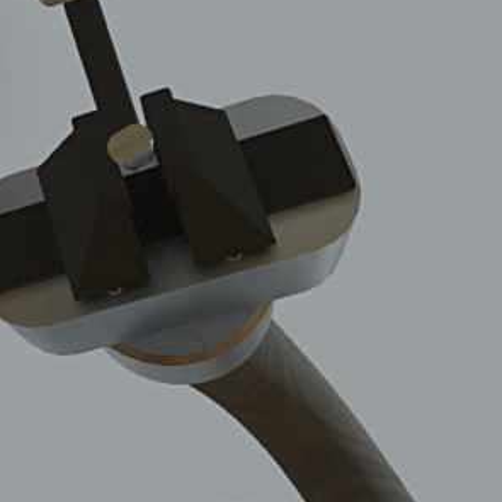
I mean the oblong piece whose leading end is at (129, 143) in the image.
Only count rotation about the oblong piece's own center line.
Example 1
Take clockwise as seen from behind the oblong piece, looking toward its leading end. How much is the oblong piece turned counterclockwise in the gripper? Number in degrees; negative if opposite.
-14.6
